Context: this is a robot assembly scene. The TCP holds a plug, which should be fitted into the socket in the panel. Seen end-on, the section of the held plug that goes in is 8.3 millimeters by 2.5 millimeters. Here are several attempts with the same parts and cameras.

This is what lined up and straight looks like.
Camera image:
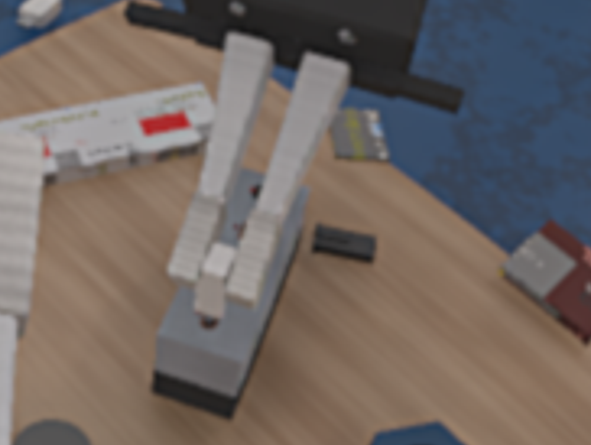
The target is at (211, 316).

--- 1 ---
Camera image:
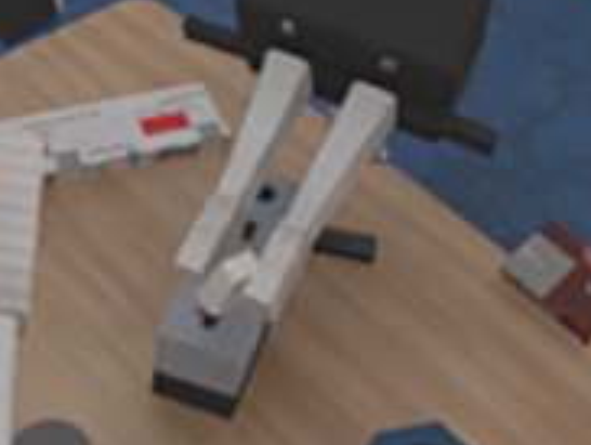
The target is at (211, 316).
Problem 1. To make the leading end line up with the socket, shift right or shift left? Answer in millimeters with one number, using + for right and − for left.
1
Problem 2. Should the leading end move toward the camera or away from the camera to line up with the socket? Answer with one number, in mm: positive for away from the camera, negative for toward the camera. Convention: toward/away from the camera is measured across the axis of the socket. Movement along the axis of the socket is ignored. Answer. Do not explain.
-1
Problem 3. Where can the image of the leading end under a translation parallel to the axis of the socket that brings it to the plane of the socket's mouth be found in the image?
(210, 312)

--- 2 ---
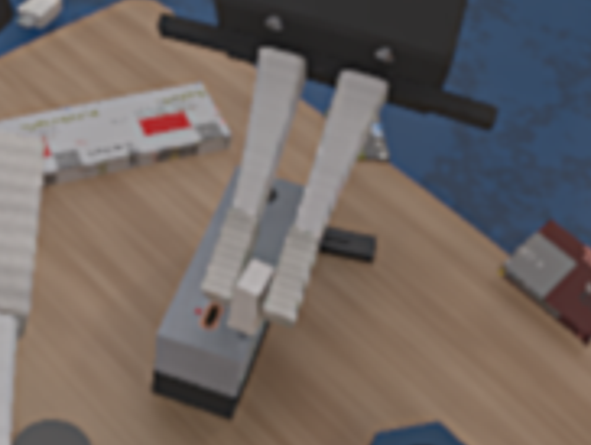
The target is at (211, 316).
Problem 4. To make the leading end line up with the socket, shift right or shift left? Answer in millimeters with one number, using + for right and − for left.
-11
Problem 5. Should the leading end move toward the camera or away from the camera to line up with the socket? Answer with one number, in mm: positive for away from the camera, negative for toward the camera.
3
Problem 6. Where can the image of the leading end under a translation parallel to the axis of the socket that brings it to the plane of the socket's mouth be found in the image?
(246, 329)

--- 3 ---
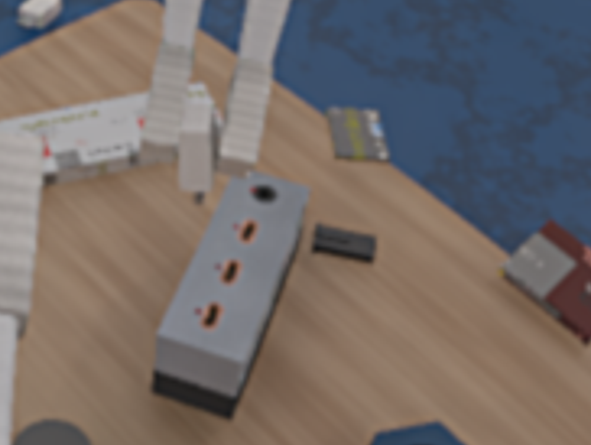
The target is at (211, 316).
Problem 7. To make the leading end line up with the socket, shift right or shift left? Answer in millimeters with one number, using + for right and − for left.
8
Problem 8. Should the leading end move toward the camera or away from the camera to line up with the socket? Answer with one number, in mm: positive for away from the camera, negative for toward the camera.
2
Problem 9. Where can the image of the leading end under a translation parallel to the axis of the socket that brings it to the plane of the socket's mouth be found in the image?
(186, 318)

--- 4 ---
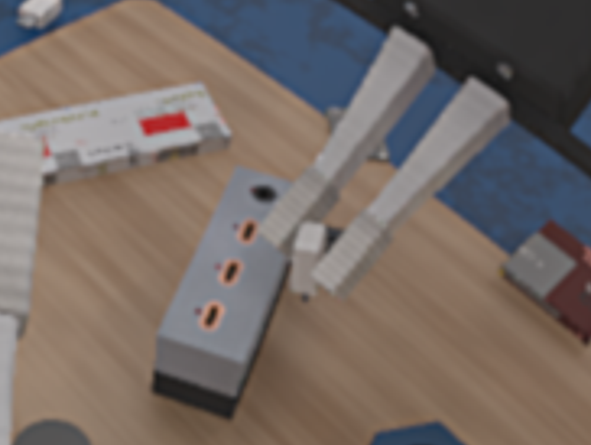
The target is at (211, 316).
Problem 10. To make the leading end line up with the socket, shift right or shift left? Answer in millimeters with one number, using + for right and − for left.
-28
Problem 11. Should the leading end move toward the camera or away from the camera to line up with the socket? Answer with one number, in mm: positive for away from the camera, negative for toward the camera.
-15
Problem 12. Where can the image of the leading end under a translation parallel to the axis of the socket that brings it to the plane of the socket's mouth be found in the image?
(305, 297)

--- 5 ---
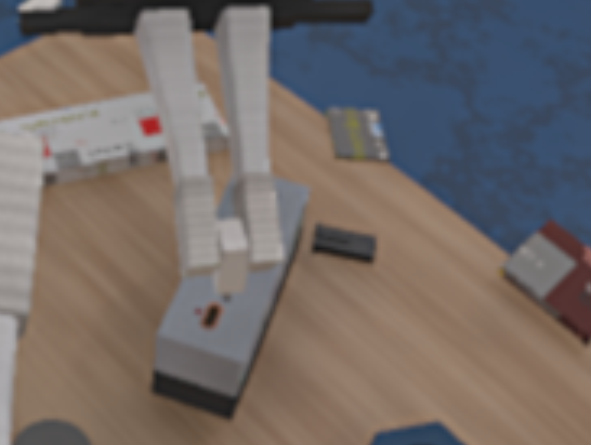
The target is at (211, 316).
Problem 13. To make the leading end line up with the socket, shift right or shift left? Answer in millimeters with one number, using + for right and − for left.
-3
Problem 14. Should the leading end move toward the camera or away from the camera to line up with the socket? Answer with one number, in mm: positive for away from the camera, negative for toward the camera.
-1
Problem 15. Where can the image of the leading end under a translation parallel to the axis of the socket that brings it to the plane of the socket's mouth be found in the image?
(220, 315)
